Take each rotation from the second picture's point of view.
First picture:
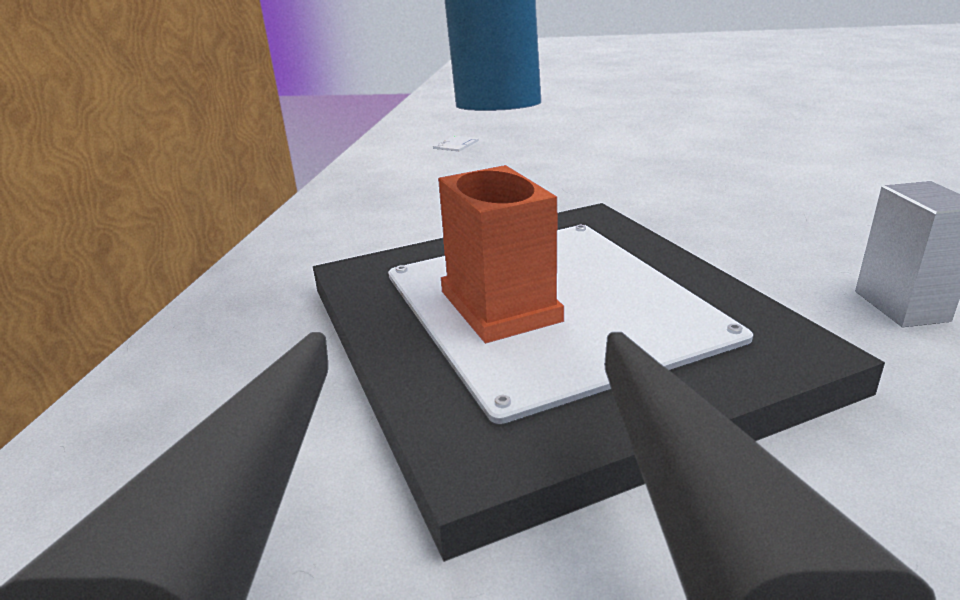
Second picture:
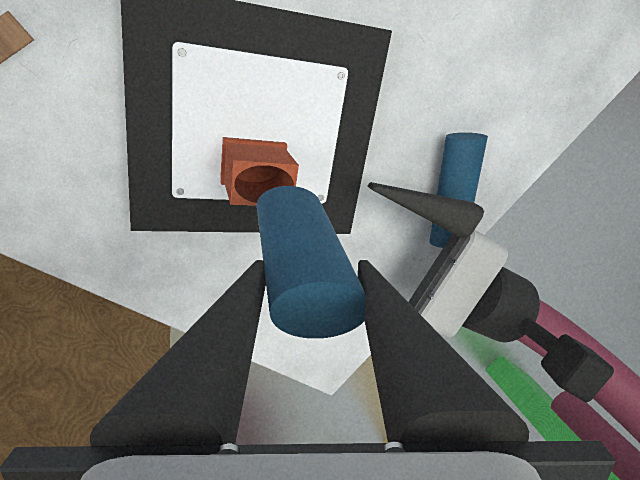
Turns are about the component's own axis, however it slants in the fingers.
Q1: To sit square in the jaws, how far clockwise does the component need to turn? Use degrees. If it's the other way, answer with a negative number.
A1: -7
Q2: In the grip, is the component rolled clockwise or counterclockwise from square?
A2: clockwise
